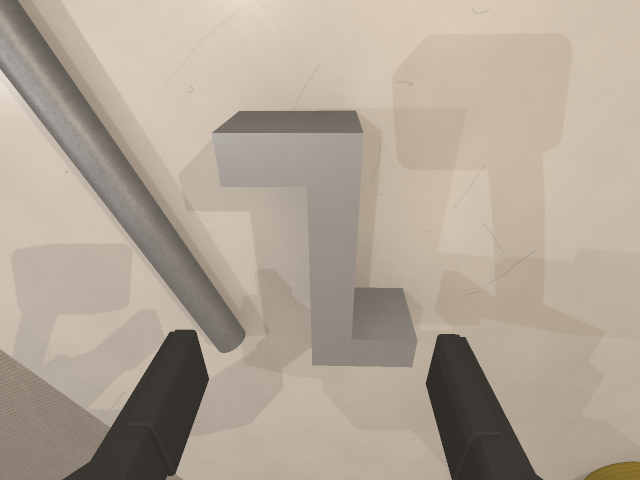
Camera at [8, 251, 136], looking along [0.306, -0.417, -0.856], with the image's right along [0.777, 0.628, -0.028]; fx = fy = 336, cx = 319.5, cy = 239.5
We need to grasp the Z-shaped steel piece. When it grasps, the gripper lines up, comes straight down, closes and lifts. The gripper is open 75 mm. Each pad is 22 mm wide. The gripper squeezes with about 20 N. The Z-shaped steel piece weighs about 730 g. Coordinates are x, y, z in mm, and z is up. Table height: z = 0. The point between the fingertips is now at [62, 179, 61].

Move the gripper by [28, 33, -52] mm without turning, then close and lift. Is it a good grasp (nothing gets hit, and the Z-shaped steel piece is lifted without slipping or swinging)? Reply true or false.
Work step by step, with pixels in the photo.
Open fingertips: [330, 253] and [500, 254]
Their height above the table: 9 mm
Way in: a finger hits the Z-shaped steel piece at [314, 311].
Answer: false

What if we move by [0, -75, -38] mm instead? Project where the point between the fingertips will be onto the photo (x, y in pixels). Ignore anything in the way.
[228, 372]

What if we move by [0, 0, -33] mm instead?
[319, 292]

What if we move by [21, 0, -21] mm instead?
[358, 337]

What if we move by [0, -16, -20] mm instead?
[293, 337]

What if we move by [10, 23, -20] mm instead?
[380, 291]

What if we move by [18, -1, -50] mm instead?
[347, 289]

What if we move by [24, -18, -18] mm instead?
[336, 370]
